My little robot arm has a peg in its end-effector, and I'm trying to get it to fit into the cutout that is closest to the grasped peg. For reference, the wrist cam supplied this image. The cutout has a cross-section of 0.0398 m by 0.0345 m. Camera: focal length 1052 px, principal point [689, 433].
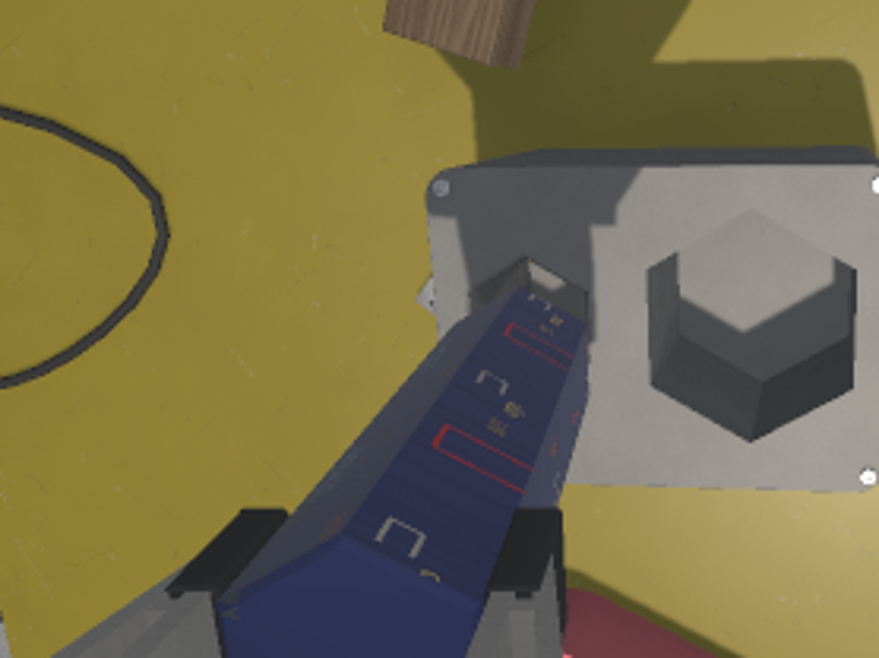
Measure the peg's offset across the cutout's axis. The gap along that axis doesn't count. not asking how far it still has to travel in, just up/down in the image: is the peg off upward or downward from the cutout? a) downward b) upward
a

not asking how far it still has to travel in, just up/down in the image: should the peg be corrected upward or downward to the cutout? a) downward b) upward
b

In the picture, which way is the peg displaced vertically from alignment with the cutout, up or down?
Down

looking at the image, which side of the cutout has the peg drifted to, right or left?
right

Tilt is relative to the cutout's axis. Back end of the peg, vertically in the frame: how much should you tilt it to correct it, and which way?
2°, up

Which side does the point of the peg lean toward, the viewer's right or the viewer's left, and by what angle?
The viewer's left, 7°

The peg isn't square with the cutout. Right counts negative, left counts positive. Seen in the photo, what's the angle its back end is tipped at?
-7°

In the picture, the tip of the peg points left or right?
left
